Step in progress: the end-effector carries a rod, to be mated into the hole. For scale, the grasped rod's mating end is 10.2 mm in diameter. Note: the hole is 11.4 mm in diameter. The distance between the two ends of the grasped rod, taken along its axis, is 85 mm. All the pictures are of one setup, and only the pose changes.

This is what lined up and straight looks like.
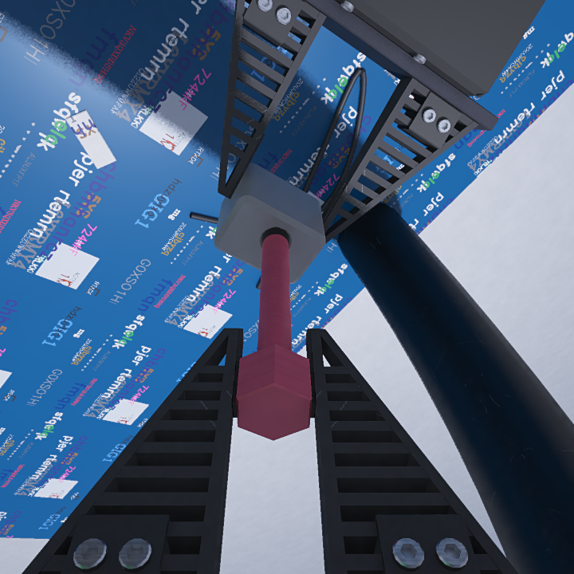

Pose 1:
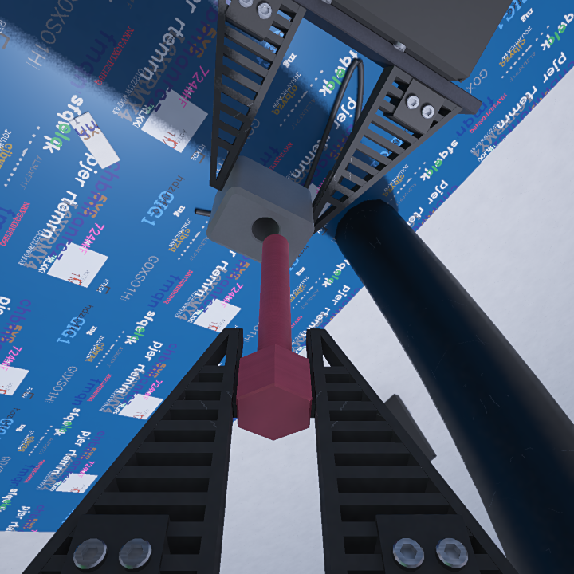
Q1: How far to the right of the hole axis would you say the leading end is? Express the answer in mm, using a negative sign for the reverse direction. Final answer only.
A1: 4.3

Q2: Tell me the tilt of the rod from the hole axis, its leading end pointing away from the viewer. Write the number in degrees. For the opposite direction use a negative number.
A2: 0.5

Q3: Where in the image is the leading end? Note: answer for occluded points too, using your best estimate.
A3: (275, 245)

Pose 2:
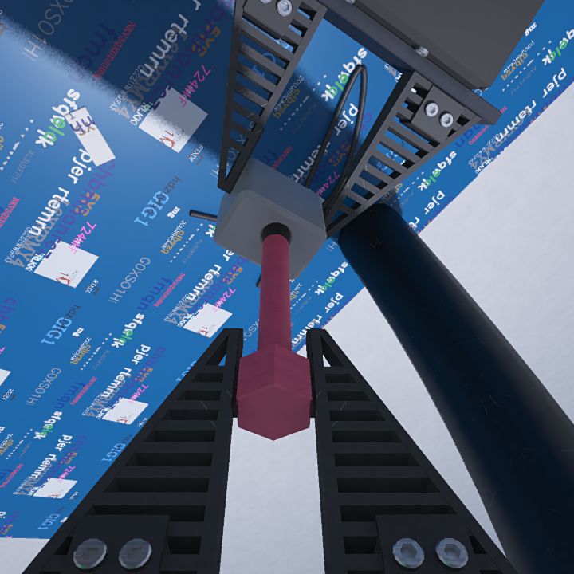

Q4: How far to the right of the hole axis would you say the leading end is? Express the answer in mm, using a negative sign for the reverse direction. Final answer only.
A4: -0.1

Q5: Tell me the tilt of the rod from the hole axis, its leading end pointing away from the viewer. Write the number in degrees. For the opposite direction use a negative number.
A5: 0.0

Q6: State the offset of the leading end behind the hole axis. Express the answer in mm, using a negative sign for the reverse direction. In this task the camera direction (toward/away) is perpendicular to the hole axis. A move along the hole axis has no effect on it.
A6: 2.8

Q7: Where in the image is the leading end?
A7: (275, 245)

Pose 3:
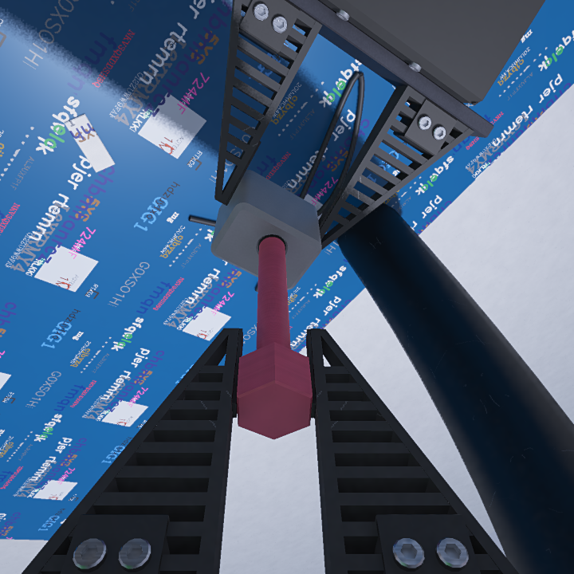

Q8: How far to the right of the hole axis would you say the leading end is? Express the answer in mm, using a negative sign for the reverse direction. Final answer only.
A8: 0.0

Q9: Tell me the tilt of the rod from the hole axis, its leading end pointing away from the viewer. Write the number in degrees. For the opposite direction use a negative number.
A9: 1.4

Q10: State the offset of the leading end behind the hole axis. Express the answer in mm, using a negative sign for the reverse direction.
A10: -1.6

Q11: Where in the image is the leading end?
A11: (272, 248)

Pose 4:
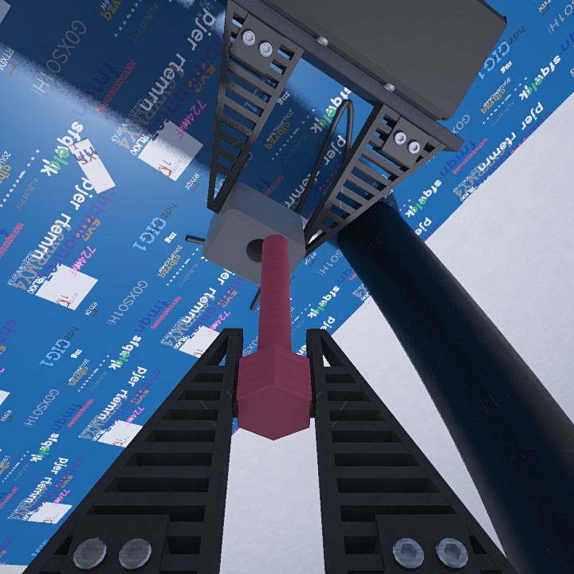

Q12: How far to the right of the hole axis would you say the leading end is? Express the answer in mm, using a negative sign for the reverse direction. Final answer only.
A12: 6.6

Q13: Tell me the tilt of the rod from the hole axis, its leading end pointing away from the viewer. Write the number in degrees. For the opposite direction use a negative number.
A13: -3.4

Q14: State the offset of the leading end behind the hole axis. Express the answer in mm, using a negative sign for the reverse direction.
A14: -11.5

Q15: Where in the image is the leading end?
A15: (275, 245)

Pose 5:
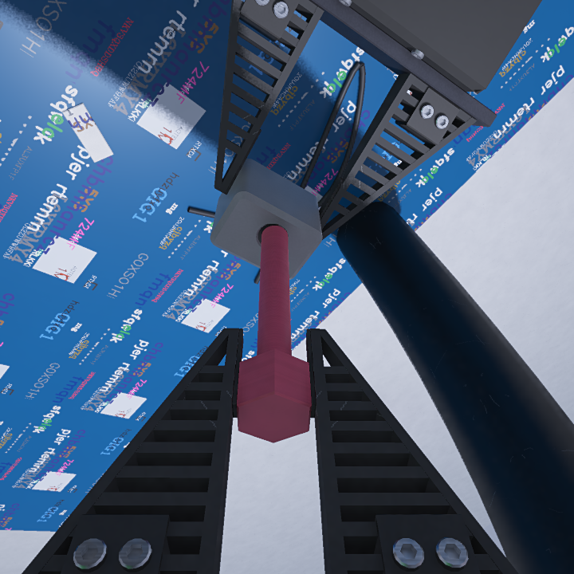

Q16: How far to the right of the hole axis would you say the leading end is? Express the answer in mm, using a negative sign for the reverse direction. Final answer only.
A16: 1.0

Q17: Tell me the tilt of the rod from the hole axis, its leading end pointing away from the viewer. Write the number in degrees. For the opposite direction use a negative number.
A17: -3.4

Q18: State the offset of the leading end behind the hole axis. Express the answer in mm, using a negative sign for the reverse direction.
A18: -2.5

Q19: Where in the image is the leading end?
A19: (274, 236)

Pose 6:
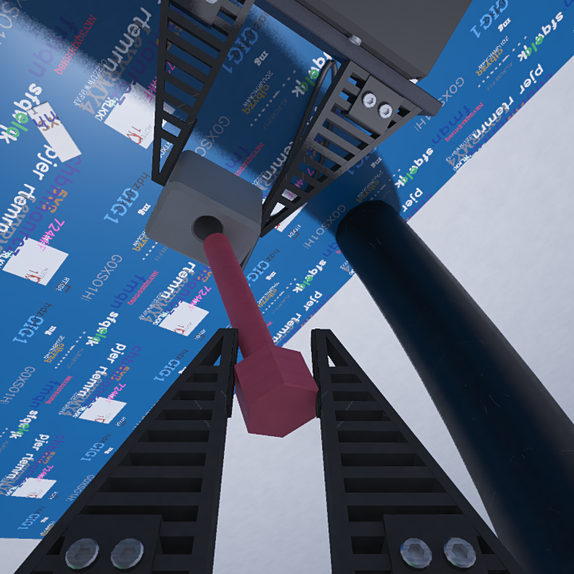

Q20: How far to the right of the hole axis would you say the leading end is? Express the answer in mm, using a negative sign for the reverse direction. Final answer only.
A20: 4.2

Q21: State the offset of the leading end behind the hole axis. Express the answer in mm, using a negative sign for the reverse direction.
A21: 4.0

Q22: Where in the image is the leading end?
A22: (216, 244)

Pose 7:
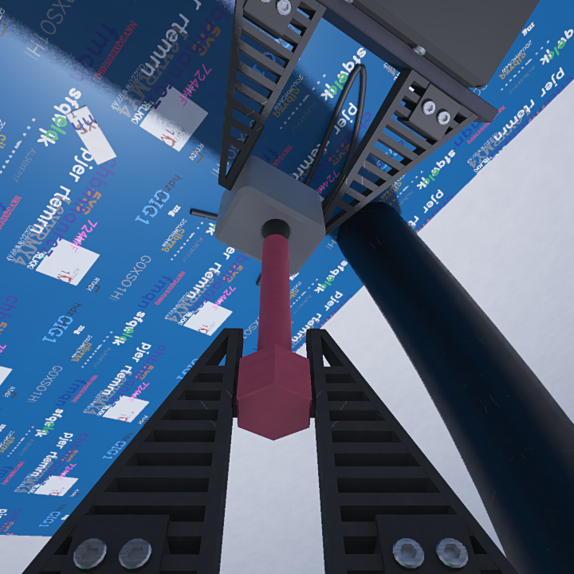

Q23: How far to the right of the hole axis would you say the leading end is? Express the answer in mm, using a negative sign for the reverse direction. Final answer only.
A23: 0.0

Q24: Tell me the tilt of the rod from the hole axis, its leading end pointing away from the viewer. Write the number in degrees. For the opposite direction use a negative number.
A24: 0.0

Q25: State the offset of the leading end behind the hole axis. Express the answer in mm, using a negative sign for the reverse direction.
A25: 2.6

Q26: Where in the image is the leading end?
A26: (275, 245)
